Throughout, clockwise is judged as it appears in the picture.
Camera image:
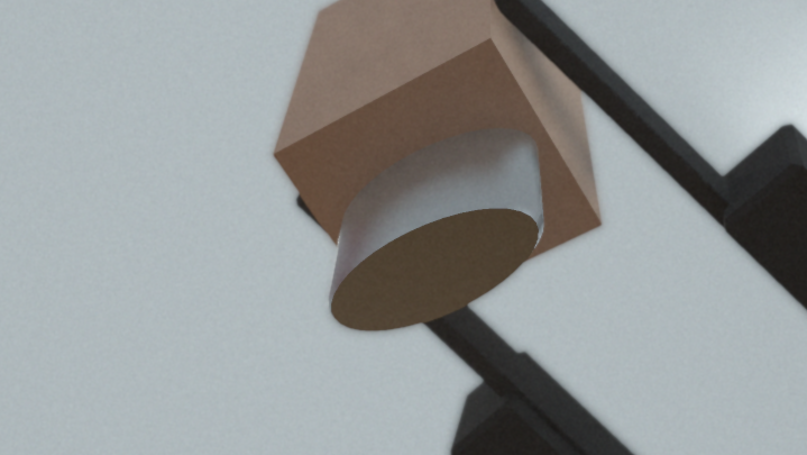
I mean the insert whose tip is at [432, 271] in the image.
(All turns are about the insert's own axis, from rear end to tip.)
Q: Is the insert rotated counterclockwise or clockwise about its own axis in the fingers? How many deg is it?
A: 17° clockwise
